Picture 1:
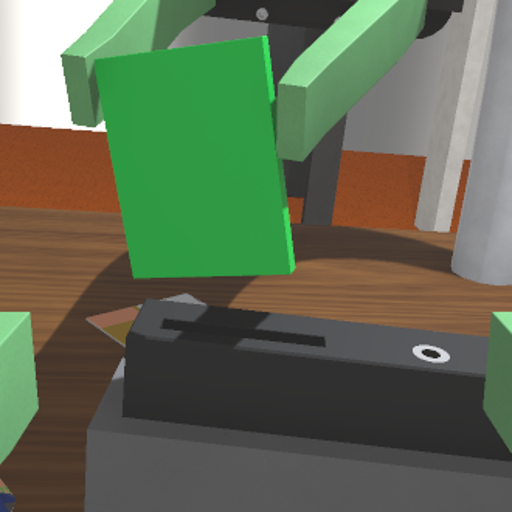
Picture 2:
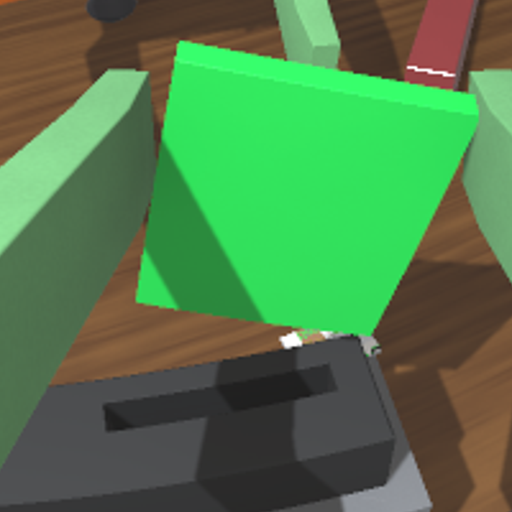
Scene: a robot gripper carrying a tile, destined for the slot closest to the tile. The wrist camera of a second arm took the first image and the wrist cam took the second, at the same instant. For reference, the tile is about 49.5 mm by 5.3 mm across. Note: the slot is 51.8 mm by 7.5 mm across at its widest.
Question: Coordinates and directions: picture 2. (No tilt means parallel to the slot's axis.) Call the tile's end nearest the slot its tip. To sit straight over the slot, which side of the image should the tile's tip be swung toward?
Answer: Right
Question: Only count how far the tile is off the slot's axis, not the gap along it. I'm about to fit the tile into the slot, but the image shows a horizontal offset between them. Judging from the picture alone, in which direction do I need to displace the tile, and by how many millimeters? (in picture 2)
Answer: Left, 10.0 mm.
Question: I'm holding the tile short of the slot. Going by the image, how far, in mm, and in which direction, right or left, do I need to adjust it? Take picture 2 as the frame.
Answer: 10.0 mm, left
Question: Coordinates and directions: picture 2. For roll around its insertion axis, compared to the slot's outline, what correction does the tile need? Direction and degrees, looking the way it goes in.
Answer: Counterclockwise 14.3°
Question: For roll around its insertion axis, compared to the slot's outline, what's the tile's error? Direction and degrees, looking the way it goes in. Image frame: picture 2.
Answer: Clockwise 14.3°
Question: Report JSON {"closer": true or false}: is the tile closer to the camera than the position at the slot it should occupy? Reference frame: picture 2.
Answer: {"closer": false}
